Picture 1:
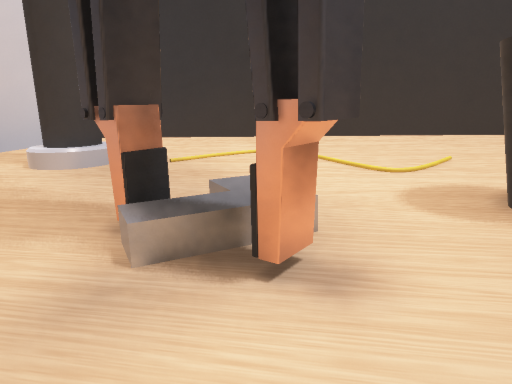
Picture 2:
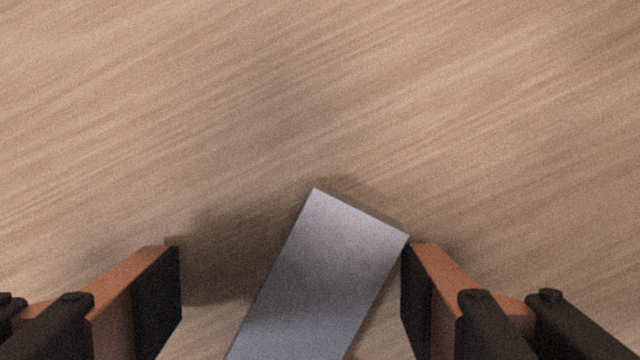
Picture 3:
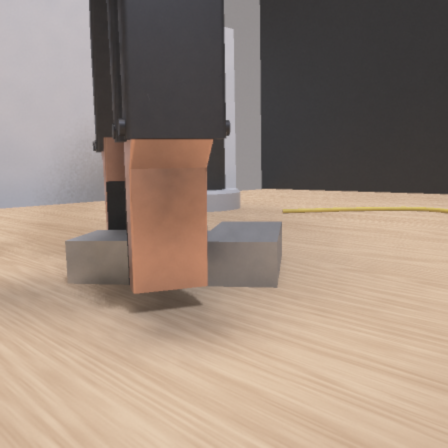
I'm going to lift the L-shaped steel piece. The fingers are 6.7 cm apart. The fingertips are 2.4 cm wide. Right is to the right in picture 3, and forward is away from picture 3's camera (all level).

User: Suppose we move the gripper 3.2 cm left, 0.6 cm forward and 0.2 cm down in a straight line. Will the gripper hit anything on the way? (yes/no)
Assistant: no
